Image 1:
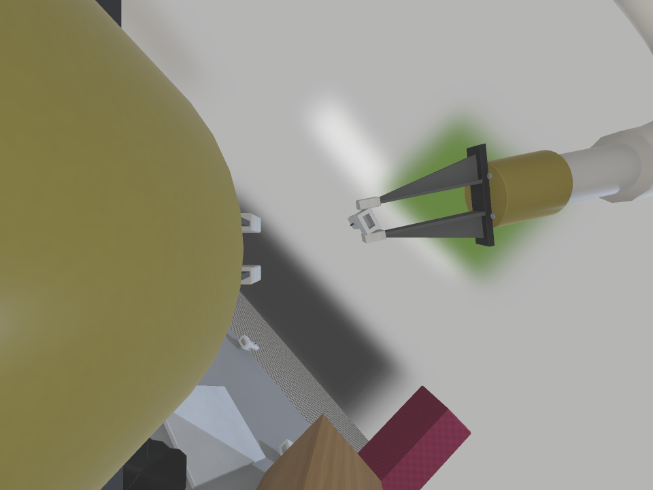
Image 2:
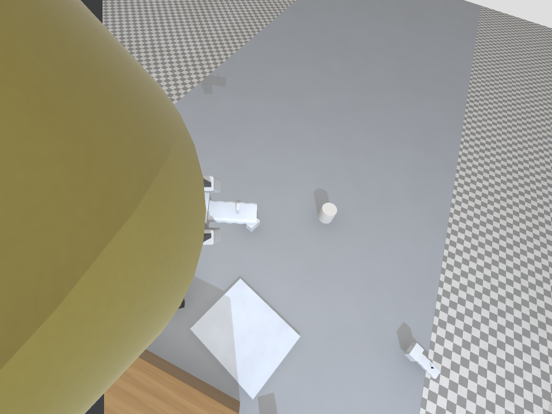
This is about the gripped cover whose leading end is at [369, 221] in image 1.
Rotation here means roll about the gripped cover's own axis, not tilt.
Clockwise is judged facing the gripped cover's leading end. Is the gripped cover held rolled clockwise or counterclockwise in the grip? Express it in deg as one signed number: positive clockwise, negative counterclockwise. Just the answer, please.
-18
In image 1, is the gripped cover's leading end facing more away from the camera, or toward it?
Toward
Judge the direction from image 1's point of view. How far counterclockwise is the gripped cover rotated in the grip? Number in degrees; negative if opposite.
18
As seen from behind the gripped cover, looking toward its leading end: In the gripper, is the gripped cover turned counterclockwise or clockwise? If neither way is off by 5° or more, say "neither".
Clockwise
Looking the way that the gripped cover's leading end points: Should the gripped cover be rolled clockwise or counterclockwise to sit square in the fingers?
Counterclockwise
